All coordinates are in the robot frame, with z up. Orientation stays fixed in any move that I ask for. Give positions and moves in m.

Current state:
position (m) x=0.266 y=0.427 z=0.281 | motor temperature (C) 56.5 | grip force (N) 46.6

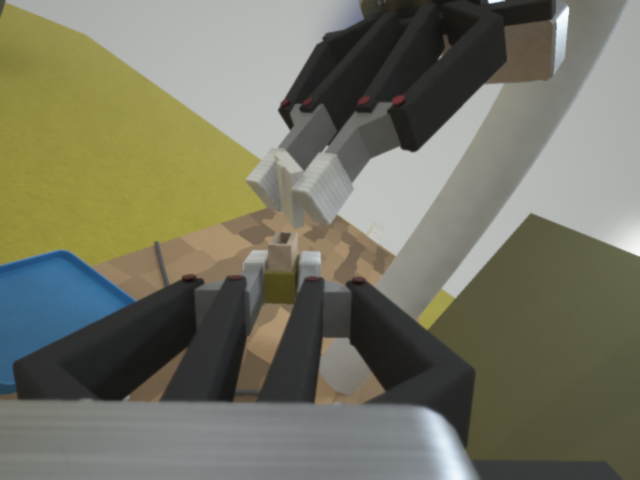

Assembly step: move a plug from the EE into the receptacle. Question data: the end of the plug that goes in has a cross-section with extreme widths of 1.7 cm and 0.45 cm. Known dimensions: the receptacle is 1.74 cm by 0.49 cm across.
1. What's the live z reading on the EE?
0.281
